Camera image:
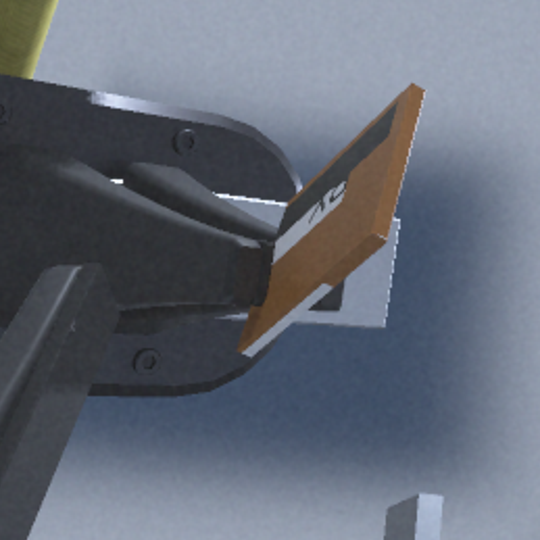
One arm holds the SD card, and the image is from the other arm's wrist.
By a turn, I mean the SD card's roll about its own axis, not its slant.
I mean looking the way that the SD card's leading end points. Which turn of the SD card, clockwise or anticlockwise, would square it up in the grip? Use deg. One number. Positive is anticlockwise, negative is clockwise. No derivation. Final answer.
-23
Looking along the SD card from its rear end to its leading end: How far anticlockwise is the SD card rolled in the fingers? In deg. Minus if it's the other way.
+23
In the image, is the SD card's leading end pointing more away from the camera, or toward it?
Toward
